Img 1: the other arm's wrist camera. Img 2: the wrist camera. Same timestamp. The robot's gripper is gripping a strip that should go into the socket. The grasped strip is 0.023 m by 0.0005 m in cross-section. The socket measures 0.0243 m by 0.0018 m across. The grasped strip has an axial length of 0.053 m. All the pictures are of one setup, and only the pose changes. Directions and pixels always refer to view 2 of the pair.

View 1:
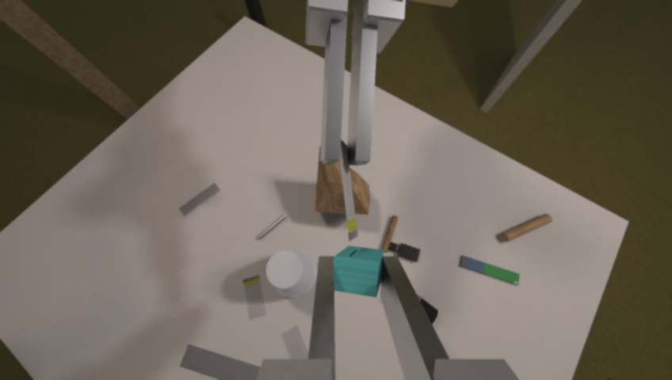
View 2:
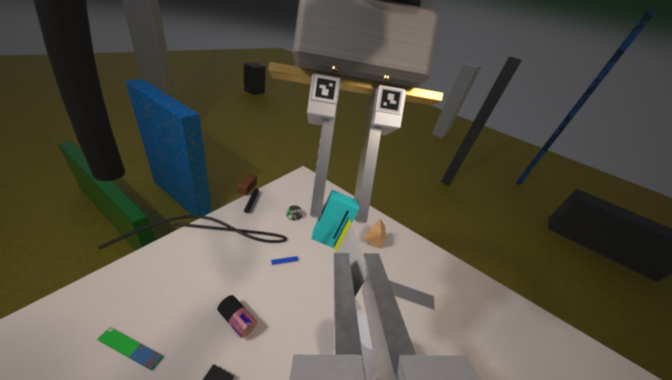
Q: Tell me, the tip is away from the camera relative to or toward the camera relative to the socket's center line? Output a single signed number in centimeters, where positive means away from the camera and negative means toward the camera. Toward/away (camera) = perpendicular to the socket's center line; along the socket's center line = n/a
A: 0.0
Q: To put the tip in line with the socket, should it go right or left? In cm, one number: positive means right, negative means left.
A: 0.0
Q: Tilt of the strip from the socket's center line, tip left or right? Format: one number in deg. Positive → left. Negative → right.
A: 10
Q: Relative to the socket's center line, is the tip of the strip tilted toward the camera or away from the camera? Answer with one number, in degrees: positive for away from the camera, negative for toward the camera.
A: -5
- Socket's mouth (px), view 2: [340, 225]

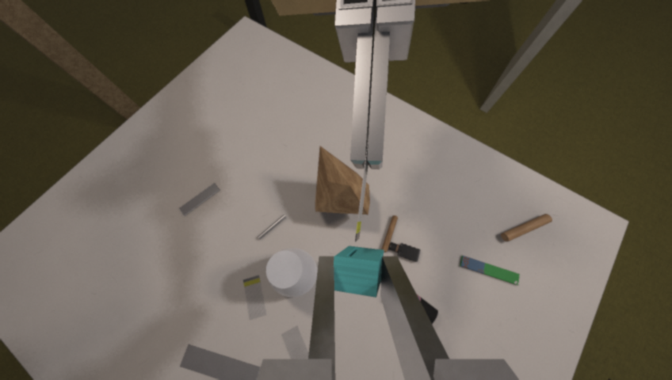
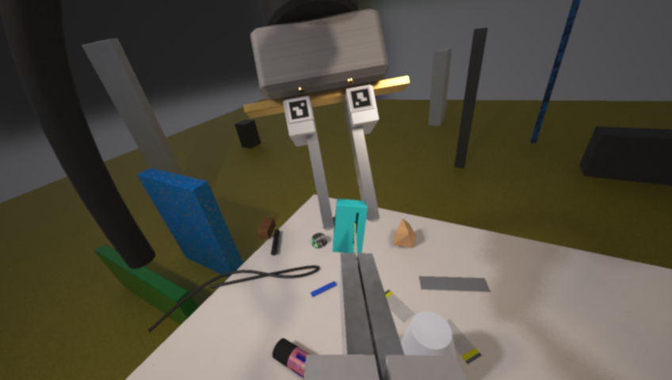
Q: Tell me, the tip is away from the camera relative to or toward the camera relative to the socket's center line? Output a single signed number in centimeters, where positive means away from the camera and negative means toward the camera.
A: 0.2
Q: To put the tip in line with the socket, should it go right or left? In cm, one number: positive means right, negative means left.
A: 0.2
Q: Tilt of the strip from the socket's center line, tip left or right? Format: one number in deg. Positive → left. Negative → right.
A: -3
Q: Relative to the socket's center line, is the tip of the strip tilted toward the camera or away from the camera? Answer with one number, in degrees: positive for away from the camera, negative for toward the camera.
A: -2
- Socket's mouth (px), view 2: [355, 229]

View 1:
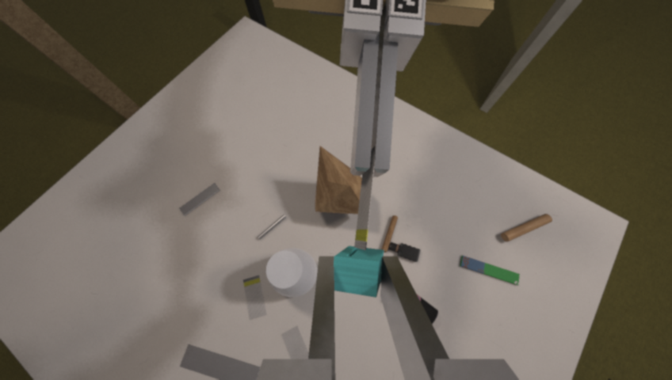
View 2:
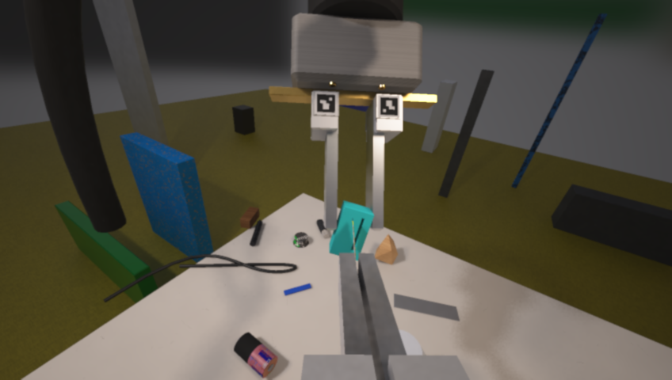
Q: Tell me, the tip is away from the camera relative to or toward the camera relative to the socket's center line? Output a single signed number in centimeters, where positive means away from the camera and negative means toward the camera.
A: -0.3
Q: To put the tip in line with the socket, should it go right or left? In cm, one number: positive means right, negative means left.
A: 0.2
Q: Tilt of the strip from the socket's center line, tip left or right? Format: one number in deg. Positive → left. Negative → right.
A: -5
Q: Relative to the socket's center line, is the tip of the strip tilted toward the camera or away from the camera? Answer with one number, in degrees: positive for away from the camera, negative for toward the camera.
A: -6
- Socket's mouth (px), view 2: [357, 235]

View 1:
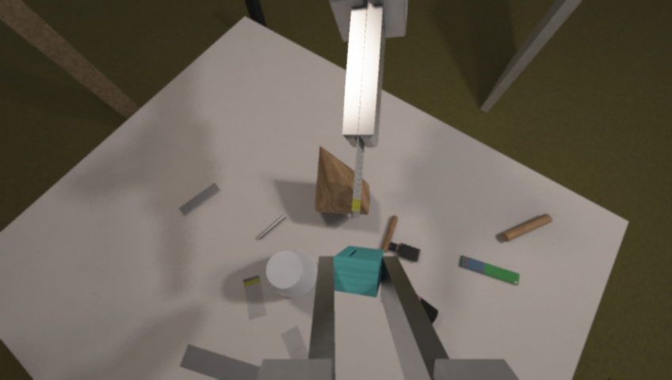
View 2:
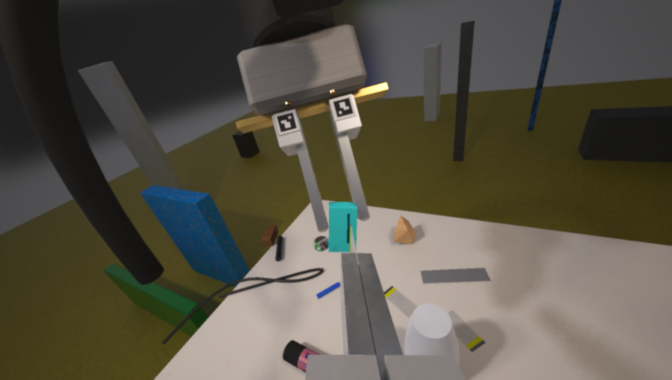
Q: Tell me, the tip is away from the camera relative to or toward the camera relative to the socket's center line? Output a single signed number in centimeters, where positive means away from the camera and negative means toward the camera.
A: 0.0
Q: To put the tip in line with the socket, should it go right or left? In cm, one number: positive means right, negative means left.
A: 0.0
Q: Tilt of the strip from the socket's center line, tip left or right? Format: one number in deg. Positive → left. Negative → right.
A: 0
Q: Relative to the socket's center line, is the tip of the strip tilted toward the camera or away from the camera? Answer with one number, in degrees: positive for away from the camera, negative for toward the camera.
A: 0
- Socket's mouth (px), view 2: [348, 229]

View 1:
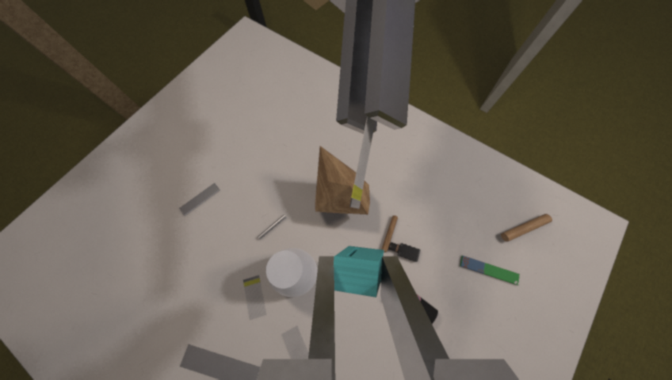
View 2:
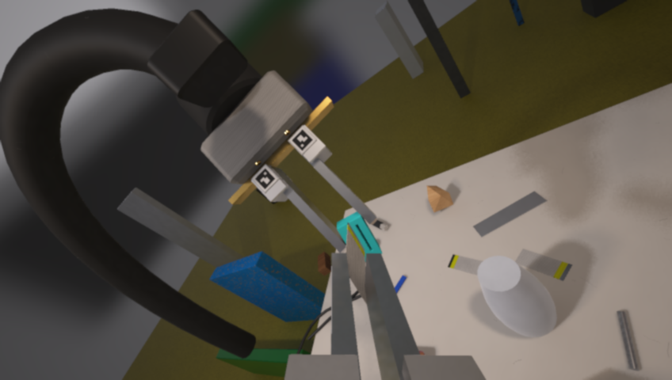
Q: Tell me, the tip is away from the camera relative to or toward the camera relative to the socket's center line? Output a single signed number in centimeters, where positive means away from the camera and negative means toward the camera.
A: -1.3
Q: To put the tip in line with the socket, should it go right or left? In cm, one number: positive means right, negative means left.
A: 0.5
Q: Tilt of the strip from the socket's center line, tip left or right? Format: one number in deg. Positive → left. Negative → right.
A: -6
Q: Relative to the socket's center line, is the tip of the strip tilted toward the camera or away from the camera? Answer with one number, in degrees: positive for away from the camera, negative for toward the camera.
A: -4
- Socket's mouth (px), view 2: [364, 237]
